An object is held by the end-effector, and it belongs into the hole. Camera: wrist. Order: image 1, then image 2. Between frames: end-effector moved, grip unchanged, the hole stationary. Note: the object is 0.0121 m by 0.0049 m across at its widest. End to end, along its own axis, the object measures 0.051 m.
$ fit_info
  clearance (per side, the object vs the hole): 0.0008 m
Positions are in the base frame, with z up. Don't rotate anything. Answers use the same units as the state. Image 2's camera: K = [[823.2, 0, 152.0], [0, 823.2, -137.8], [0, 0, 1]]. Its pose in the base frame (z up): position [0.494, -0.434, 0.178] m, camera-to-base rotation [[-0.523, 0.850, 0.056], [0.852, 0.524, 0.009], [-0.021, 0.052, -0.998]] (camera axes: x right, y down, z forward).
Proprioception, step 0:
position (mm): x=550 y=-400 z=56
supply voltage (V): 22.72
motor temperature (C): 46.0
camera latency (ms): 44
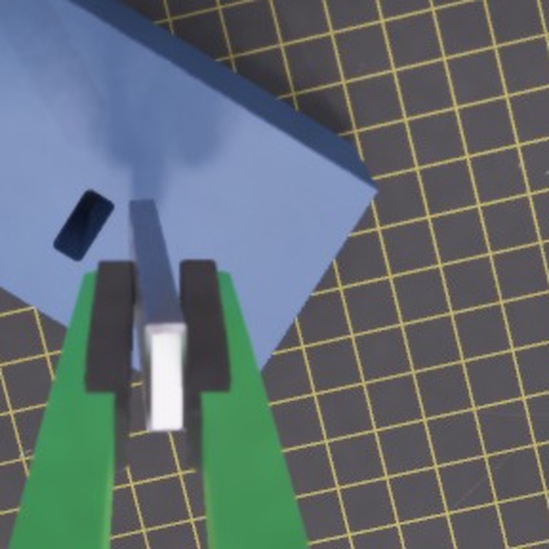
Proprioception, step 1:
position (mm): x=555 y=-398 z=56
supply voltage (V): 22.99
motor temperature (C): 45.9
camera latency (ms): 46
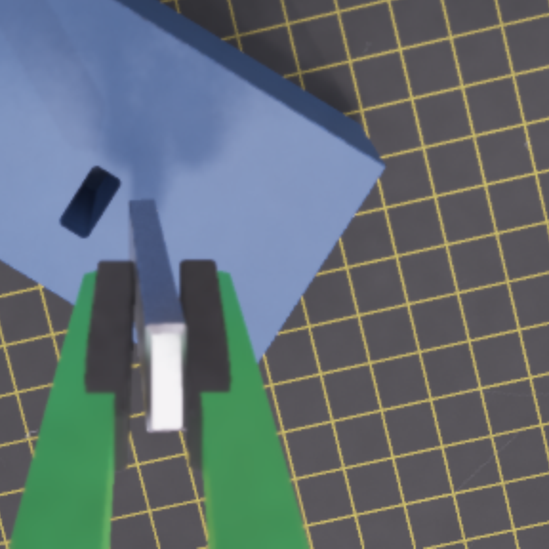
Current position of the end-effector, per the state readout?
x=555 y=-398 z=56
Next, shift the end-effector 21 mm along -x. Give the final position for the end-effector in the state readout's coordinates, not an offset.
x=534 y=-398 z=56
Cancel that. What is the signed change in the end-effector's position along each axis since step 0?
x=5 y=2 z=0
